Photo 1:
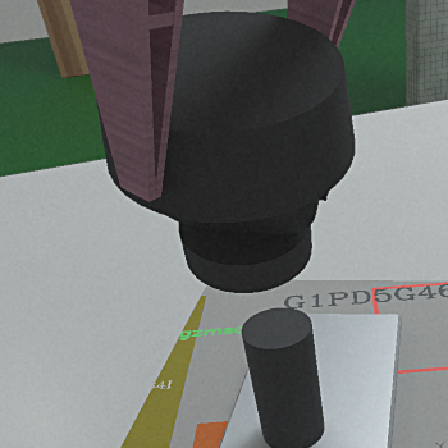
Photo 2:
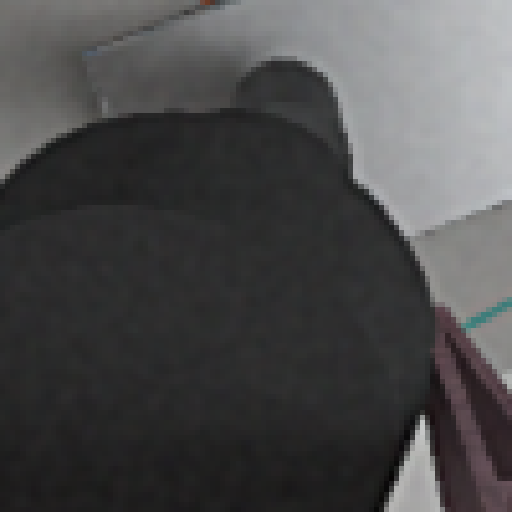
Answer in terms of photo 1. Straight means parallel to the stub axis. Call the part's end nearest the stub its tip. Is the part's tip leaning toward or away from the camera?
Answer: It's leaning away from the camera.
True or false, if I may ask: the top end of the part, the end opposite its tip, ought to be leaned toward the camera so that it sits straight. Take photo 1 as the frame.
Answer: False
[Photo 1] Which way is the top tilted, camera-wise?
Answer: Toward the camera.
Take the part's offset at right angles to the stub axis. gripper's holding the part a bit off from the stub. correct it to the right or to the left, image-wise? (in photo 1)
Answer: to the right
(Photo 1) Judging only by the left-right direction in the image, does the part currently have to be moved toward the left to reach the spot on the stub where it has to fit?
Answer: No
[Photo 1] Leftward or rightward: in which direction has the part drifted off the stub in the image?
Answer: Leftward
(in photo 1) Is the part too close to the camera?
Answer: Yes.
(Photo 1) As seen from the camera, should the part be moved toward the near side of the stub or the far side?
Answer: far
